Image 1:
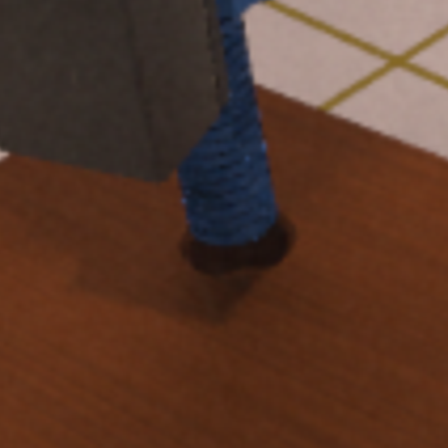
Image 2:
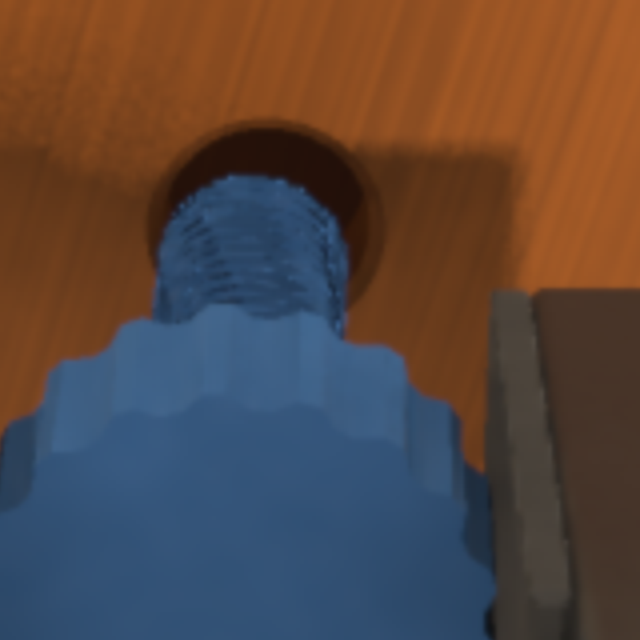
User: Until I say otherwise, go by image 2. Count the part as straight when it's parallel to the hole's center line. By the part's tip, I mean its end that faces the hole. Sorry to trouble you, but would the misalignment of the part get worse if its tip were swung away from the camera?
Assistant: No
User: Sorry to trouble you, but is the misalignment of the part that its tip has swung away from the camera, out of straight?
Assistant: No
